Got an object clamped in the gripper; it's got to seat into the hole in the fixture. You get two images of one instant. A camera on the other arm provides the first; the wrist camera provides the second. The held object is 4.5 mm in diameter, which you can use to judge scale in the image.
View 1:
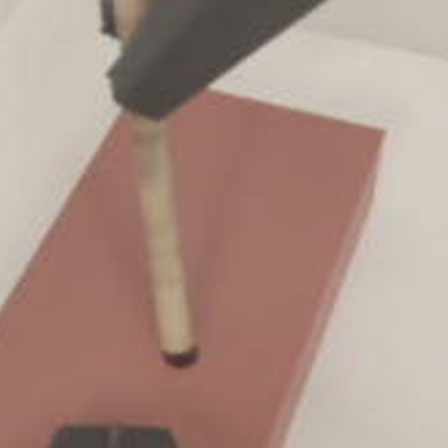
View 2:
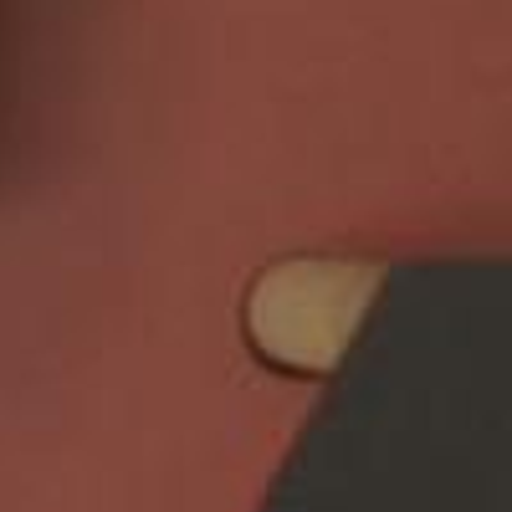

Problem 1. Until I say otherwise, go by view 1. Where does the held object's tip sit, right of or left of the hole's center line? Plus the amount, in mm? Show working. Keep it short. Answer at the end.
Tip at [176, 345], hole at [180, 353]
Gap along the axis ≈ 2.2 mm
Pushed straight in, it lands at [177, 353]
Its miss has a component of 3.7 px left
Scale that way ≈ 6.82 px/mm
Offset = 3.7 / 6.82 = 0.5 mm
Answer: Left, 0.5 mm
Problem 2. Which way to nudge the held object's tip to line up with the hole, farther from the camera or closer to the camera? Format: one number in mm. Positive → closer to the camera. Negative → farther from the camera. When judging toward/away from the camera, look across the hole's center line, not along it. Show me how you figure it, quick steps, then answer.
Tip at [176, 345], hole at [180, 353]
Gap along the axis ≈ 2.2 mm
Pushed straight in, it lands at [177, 353]
Its miss has a component of 0.3 px closer to the camera
Scale that way ≈ 5.61 px/mm
Offset = 0.3 / 5.61 = 0.1 mm
Answer: -0.1
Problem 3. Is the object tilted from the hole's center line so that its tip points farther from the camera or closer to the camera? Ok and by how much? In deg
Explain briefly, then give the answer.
Tip at [176, 345]
30 mm back along its center line: [151, 151]
If it were straight, that would be at [172, 203]
The difference has a component of 67.3 px farther from the camera
At about 5.63 px/mm, that's 67.3 / 5.63 = 12.0 mm
Its rear end leans asin(12.0 / 30) = 24° that way, so its tip points closer to the camera
Answer: Closer, 24°
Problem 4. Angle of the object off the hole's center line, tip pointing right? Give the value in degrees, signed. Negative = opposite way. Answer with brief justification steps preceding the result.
Tip at [176, 345]
30 mm back along its center line: [151, 151]
If it were straight, that would be at [172, 203]
The difference has a component of 19.9 px left
At about 7.85 px/mm, that's 19.9 / 7.85 = 2.5 mm
Its rear end leans asin(2.5 / 30) = 5° that way, so its tip points right
Answer: 5
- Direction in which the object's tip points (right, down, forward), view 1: [0.13, 0.88, 0.46]
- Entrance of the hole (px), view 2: [304, 317]
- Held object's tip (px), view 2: [299, 309]
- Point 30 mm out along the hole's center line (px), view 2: [217, 402]
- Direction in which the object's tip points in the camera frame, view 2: [-0.43, 0.07, 0.90]
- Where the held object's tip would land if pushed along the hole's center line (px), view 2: [304, 304]
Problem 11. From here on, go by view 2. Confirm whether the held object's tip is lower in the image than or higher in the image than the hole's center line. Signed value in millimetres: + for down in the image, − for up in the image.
-0.5
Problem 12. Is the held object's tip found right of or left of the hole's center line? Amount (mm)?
0.0 mm
